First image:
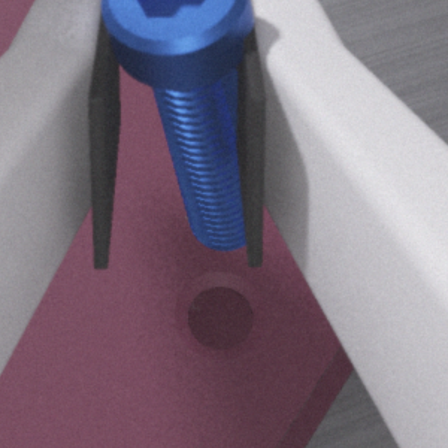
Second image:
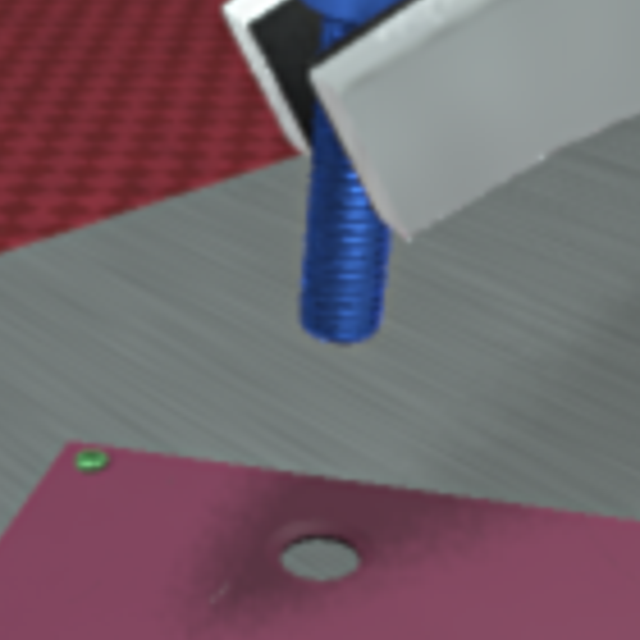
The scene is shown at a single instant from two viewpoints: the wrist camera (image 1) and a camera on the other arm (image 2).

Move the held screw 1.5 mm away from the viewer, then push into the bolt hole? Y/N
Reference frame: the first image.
No. Tilt the held screw's top 8° to the right, pivoting on its bottom. Then make that move, and push it straight in.
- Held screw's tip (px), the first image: (226, 219)
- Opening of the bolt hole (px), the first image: (220, 314)
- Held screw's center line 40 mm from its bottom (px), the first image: (183, 34)
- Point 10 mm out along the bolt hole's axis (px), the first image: (222, 285)
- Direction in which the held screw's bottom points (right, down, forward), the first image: [0.13, 0.68, 0.72]
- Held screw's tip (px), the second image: (339, 322)
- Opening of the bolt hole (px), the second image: (320, 550)
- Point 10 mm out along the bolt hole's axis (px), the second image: (322, 484)
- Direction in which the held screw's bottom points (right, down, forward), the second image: [-0.01, 0.77, 0.64]
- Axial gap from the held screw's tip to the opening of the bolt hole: 32.3 mm
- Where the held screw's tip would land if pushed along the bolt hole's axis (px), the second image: (331, 547)
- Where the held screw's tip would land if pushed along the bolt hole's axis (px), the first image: (220, 324)
